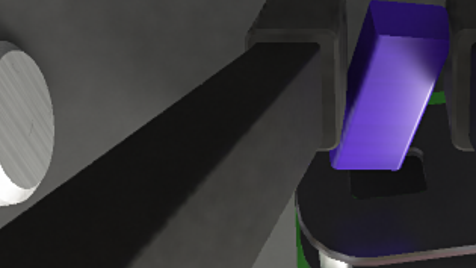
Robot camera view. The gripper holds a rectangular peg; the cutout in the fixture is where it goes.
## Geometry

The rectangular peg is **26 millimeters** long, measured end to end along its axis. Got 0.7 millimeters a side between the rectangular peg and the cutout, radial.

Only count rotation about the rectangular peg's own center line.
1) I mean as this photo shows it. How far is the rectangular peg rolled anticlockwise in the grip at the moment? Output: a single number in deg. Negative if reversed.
11
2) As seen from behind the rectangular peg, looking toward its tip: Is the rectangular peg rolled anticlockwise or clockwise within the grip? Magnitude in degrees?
anticlockwise, 11 degrees
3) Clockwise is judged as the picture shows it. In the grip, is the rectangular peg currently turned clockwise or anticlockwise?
anticlockwise
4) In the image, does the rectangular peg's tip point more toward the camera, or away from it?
away
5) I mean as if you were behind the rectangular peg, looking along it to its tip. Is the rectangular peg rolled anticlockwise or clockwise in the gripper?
anticlockwise
